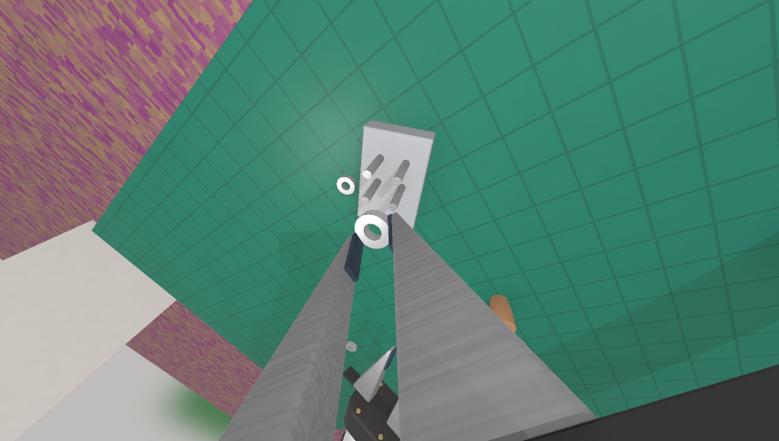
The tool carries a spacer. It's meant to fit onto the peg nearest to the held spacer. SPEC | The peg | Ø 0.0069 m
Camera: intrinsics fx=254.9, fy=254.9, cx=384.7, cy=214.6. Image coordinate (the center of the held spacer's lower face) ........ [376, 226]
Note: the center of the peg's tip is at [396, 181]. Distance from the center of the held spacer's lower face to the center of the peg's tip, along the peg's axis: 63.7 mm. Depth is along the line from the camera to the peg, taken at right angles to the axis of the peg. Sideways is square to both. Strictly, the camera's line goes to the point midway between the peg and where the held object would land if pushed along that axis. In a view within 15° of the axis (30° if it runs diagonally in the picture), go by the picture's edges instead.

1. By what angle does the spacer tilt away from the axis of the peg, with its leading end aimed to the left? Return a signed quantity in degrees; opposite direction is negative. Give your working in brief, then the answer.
Leading end at [376, 226]
10 mm back along its center line: [369, 236]
If it were straight, that would be at [371, 237]
The difference has a component of 2.3 px to the left
At about 2.02 px/mm, that's 2.3 / 2.02 = 1.1 mm
Its tail end leans asin(1.1 / 10) = 6° that way, so its leading end points to the right
Final answer: -6

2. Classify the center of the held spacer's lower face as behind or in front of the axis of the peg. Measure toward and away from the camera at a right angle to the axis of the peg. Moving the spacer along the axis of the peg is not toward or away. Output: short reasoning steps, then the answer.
Leading end at [376, 226], peg at [396, 181]
Gap along the axis ≈ 63.7 mm
Pushed straight on, it lands at [400, 178]
Its miss has a component of 4.8 px toward the viewer
Scale that way ≈ 1.22 px/mm
Offset = 4.8 / 1.22 = 3.9 mm
Final answer: In front
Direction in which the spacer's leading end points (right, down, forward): [0.34, -0.45, 0.83]
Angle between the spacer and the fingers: 21 degrees
